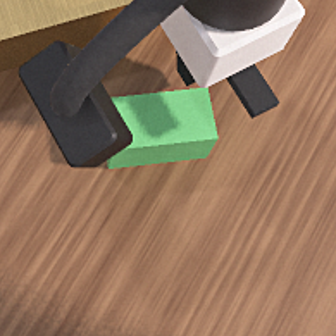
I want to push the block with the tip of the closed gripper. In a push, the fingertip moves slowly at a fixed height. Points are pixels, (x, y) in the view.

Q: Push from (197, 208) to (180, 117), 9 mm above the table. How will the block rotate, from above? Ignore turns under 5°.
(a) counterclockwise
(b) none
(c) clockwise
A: a
